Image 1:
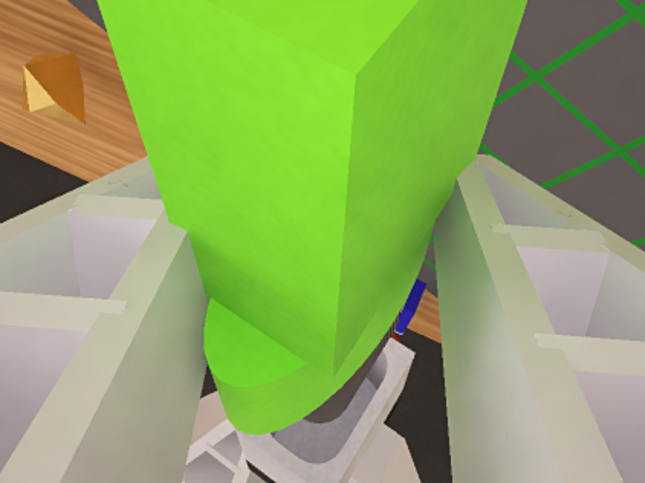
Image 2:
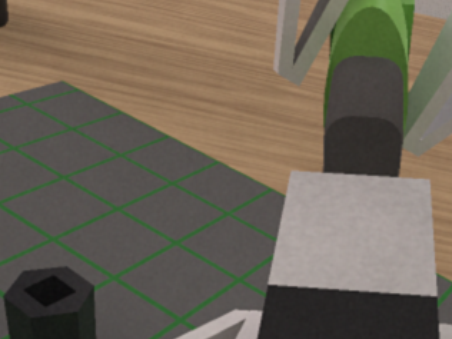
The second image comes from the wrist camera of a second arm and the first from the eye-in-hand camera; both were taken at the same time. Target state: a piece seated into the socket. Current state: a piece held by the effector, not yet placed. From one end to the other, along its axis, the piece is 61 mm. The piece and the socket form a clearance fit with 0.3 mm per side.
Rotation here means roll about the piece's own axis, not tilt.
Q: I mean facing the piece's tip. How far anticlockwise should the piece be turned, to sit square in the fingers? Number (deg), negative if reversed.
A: -30
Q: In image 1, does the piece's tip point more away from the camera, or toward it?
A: Away
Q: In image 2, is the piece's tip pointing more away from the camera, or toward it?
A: Toward
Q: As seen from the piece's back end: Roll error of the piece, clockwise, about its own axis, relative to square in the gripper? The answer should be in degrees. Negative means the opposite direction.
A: 30
